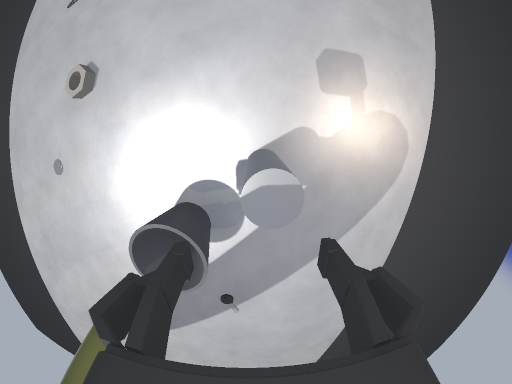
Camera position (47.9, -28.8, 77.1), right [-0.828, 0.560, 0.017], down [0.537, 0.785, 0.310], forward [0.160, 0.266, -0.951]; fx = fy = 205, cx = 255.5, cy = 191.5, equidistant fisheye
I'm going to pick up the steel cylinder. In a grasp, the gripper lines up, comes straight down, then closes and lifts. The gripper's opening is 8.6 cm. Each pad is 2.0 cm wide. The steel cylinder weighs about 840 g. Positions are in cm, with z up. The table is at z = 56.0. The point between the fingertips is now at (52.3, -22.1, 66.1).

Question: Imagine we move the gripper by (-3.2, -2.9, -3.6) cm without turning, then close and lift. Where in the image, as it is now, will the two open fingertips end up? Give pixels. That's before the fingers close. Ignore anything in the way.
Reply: (211, 180) and (324, 178)

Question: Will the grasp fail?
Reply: No.
